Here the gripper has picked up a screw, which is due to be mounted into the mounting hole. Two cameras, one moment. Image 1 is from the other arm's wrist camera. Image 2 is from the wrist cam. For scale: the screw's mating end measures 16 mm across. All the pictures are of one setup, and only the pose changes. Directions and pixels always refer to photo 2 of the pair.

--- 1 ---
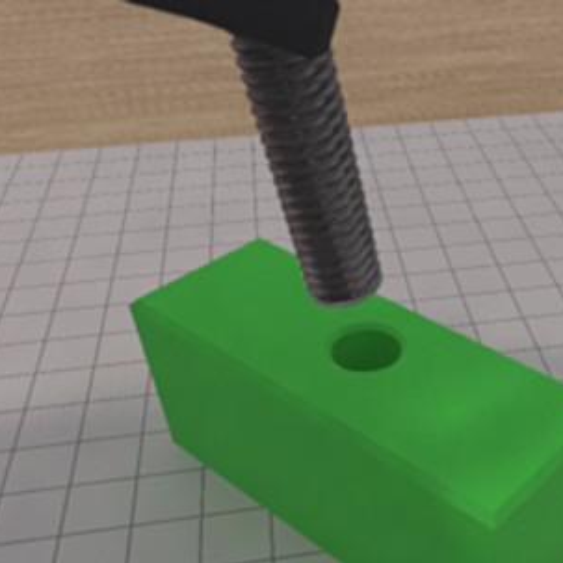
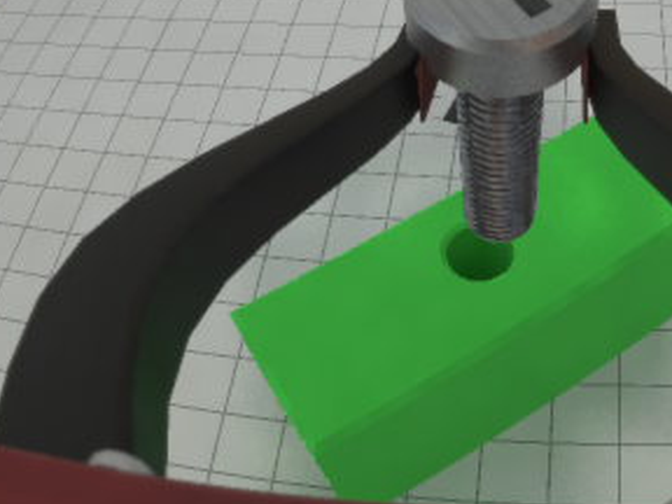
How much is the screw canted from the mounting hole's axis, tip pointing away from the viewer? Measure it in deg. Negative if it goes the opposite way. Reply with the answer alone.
8
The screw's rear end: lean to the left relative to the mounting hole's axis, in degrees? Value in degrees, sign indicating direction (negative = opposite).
-2
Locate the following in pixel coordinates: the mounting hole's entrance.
(479, 249)

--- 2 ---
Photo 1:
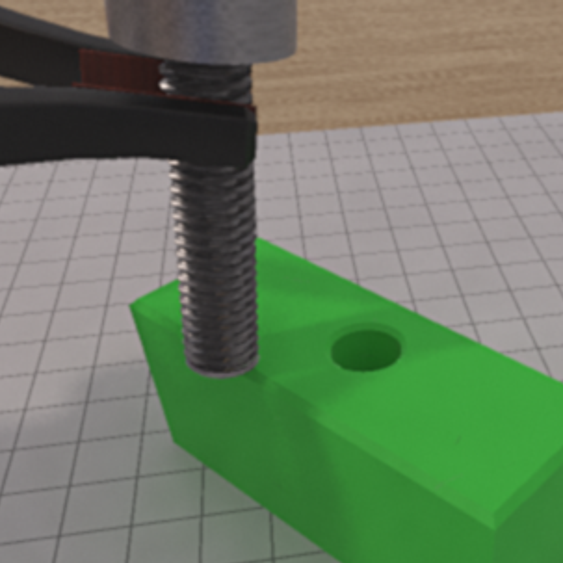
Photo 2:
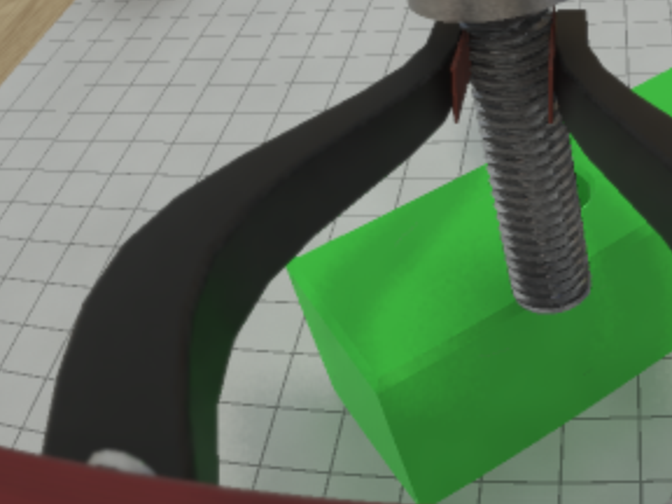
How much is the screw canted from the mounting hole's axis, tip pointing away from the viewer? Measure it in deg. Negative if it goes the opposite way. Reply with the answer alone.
-9
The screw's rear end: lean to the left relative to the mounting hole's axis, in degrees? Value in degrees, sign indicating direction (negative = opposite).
3
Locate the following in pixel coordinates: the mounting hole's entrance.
(553, 189)
